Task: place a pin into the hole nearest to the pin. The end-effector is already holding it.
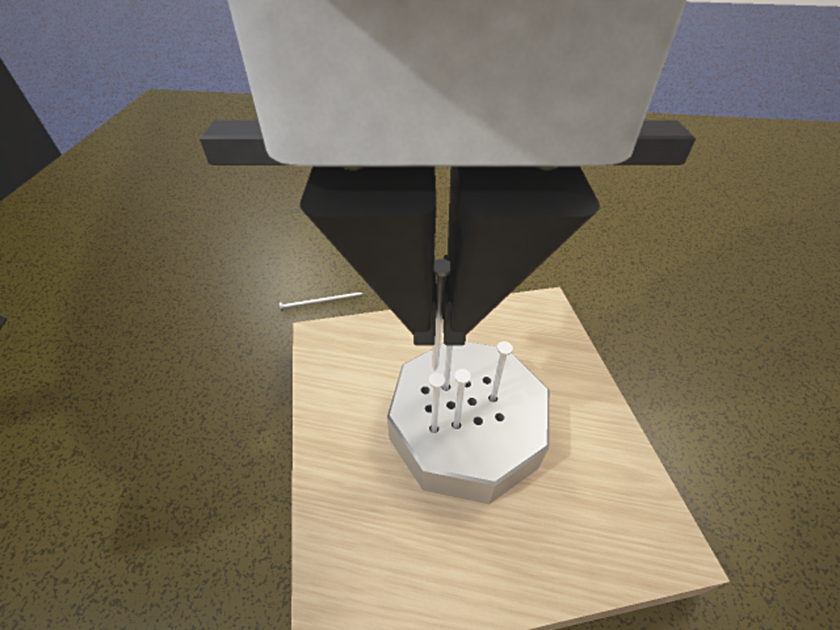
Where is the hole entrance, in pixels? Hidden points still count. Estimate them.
[429, 408]

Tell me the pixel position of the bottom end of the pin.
[434, 371]

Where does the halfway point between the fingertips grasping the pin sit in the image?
[438, 320]

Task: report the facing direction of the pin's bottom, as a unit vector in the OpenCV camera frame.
[-0.01, 0.63, 0.78]

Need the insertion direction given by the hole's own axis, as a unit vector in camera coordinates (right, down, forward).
[0.00, 0.67, 0.74]

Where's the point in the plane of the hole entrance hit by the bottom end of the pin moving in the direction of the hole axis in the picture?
[432, 413]

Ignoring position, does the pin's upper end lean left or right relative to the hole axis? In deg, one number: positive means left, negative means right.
-0.5

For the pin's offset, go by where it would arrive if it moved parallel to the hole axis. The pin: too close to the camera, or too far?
Too close

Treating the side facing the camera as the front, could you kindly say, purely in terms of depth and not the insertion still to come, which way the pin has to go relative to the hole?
Toward the back

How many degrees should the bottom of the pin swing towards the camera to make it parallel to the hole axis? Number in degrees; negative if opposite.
3.1

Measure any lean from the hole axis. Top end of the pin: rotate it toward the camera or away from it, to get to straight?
Away
